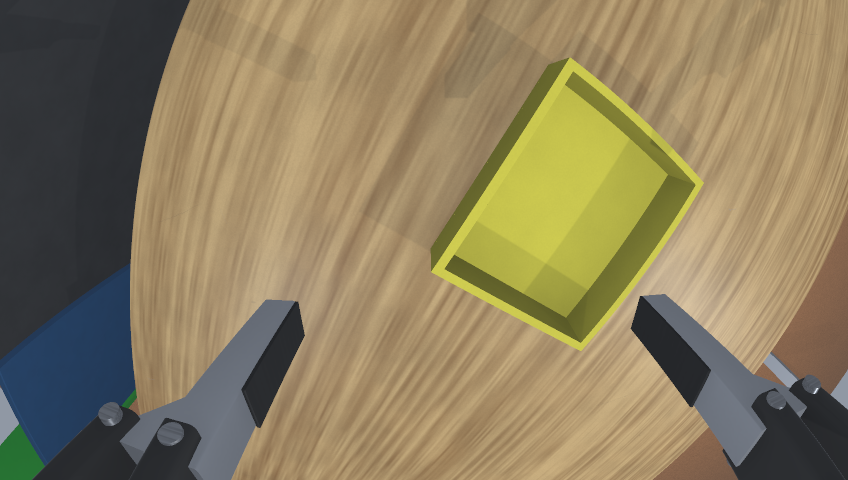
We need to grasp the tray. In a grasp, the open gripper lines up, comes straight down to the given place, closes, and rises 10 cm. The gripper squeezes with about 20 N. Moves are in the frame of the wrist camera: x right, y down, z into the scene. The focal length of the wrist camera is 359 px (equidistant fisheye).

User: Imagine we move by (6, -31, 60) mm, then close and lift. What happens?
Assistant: It's held firmly, and lifts cleanly.

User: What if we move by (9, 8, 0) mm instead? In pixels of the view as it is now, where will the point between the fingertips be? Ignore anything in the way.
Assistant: (510, 352)

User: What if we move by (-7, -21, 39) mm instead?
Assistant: (441, 236)

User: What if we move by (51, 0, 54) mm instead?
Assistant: (577, 287)

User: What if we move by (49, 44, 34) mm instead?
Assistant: (584, 404)

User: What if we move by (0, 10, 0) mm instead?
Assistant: (477, 358)

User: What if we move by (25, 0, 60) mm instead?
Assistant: (516, 287)

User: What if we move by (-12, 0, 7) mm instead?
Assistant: (427, 316)

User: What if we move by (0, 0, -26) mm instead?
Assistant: (500, 354)
